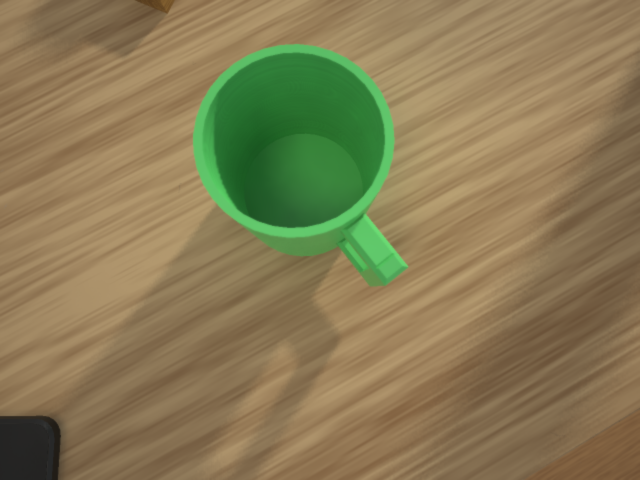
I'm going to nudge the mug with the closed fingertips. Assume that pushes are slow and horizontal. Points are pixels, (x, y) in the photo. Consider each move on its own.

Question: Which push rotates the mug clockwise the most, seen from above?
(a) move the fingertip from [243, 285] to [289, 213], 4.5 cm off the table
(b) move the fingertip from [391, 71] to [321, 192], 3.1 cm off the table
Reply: (b)

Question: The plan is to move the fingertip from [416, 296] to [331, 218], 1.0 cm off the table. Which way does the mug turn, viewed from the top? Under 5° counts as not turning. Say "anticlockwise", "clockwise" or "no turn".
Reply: no turn

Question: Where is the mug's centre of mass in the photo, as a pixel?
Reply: [308, 184]
